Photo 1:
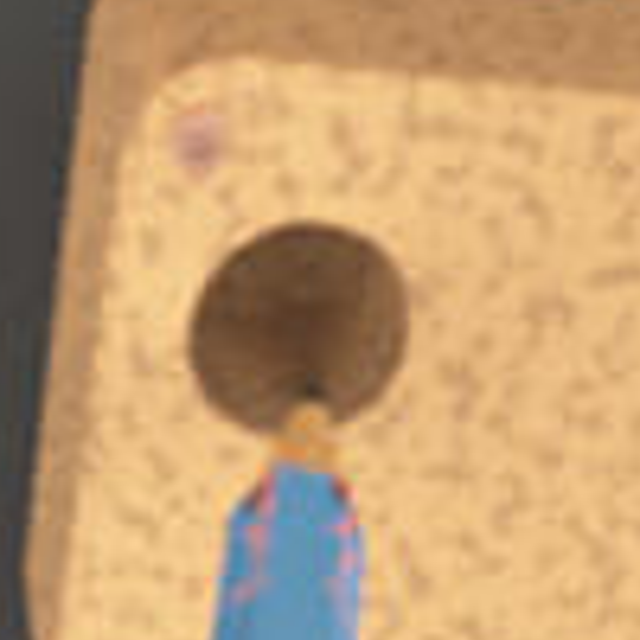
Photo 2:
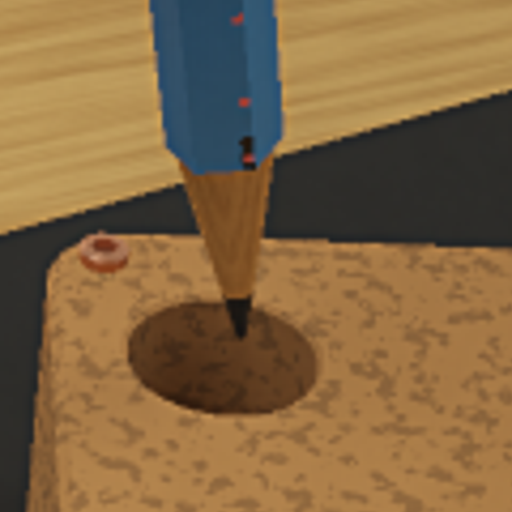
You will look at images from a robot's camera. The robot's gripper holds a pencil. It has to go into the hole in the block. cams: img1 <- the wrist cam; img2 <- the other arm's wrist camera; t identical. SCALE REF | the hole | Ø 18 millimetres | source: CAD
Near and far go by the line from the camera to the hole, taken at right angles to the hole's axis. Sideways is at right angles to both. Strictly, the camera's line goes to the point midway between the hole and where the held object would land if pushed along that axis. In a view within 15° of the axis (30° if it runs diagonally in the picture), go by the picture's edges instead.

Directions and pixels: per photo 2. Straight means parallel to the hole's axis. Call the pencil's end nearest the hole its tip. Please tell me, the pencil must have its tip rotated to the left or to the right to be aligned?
To the left.
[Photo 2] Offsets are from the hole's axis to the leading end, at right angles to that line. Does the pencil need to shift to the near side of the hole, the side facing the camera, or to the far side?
far
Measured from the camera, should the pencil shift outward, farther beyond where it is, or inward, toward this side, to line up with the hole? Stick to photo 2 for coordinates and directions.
Outward
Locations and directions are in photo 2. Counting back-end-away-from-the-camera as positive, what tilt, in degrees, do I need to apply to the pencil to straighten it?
5 degrees
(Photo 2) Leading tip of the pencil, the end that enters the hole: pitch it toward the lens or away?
Toward the lens
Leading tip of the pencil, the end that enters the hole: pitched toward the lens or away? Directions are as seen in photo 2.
Away
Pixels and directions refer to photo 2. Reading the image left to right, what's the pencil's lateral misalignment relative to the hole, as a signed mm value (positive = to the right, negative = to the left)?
+1.4 mm
